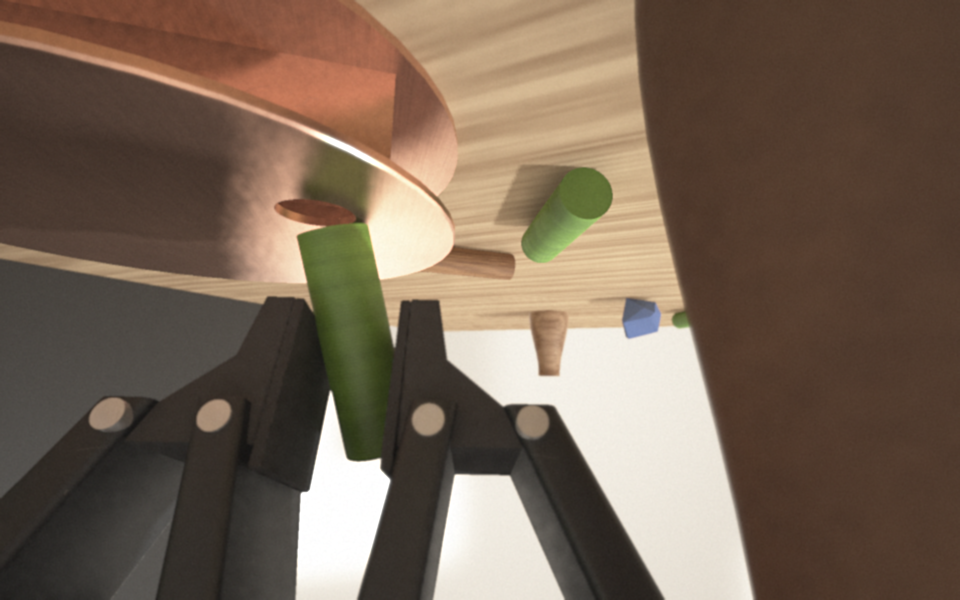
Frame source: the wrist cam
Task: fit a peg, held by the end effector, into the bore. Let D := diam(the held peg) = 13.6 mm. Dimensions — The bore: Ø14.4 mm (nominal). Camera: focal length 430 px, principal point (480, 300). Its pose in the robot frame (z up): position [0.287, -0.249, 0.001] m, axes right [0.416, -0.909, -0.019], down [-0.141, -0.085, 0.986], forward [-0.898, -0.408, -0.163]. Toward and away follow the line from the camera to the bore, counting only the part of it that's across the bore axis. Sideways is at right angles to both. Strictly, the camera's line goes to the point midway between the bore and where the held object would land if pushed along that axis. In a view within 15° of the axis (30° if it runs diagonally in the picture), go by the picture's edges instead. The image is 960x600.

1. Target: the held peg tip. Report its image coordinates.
(333, 231)
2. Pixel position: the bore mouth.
(316, 214)
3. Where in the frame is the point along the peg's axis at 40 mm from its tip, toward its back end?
(376, 428)
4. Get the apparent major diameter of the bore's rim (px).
82 px
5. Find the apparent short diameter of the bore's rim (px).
25 px
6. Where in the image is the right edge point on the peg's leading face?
(368, 226)
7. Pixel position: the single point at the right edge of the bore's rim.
(355, 219)
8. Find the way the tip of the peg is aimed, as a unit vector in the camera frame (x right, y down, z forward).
[-0.19, -0.98, -0.07]
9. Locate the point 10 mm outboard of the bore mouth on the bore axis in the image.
(311, 265)
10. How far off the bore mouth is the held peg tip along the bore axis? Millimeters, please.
2.2 mm
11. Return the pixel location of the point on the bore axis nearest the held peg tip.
(315, 225)
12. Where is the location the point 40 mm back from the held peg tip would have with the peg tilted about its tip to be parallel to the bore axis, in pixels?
(316, 445)
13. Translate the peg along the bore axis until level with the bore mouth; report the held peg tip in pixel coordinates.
(334, 220)
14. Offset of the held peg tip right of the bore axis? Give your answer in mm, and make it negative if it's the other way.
3.3
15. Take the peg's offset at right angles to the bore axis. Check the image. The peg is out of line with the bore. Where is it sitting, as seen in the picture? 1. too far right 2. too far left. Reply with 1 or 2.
1
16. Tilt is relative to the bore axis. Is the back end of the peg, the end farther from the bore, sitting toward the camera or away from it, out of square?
Away from it
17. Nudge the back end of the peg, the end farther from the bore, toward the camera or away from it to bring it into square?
Toward the camera
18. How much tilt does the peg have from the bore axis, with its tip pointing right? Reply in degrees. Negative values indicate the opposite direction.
-16
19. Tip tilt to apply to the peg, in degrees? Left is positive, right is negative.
-16°
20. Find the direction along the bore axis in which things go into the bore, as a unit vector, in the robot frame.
[0.00, 0.00, -1.00]
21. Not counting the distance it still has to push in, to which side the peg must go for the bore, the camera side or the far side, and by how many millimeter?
To the camera side, 2.1 mm.
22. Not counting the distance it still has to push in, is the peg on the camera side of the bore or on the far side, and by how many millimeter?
On the far side, 2.1 mm.
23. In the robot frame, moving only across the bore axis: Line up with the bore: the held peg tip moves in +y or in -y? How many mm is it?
+y, 3.4 mm
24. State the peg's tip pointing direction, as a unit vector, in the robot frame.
[0.12, 0.29, -0.95]
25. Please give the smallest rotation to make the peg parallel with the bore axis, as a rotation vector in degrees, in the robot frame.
[-17, 7, 0]
